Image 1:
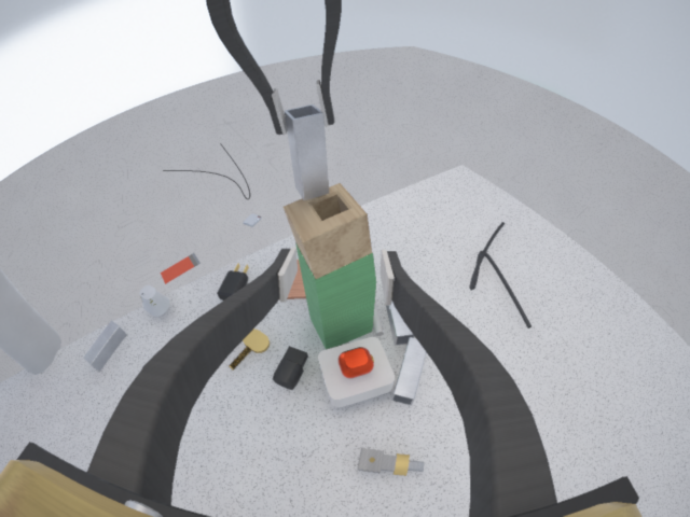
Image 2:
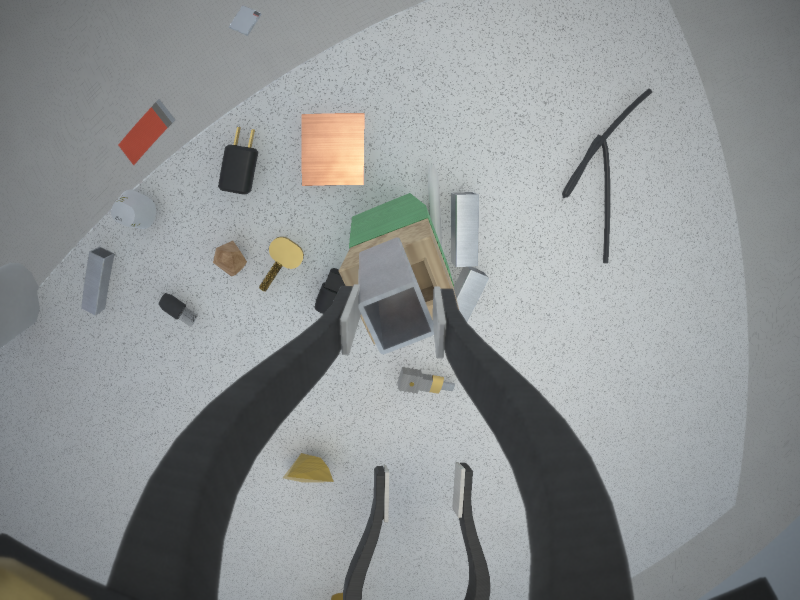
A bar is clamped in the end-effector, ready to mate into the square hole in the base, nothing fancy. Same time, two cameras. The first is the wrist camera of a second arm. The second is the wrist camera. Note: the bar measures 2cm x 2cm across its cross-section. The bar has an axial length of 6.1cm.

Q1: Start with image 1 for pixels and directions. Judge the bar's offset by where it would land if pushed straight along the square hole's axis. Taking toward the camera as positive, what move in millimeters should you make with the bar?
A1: 15 mm
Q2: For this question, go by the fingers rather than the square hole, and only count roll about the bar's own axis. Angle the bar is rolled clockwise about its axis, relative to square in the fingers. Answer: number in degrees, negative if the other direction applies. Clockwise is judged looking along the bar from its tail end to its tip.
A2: -22.2
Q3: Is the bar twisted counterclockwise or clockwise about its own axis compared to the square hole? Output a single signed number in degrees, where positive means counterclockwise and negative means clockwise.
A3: -0.4
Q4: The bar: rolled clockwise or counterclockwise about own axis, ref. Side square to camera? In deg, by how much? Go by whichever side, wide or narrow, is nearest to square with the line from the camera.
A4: counterclockwise, 16.8°
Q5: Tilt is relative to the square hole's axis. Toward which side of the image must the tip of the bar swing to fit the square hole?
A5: Right
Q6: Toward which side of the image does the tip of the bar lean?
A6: Left
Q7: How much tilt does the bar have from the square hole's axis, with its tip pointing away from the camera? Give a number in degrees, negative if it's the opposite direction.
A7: -0.8
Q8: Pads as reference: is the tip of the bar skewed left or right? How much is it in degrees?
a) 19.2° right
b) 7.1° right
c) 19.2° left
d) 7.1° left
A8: d
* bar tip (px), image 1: x=312, y=189
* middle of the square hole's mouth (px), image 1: x=329, y=205
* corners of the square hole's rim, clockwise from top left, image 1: x=310, y=203, x=336, y=192, x=348, y=207, x=321, y=219
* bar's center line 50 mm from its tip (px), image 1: x=305, y=127
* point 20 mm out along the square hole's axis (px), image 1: x=324, y=182
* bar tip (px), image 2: x=386, y=264
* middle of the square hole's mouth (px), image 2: x=410, y=288
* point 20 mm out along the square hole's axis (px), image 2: x=410, y=305
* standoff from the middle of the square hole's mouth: 6 mm
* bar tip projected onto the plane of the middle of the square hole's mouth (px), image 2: x=387, y=260
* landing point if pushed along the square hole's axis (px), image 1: x=313, y=195
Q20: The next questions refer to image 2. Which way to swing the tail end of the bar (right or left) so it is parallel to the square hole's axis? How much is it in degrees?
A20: left, 6.5°
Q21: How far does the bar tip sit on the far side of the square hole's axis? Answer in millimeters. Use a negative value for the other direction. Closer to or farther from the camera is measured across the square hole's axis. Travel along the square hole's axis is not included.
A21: -13
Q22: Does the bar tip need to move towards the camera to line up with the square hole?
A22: no
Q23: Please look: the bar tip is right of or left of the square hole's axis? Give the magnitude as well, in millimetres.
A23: left, 12 mm
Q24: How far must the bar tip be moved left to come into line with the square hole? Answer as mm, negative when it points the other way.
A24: -12
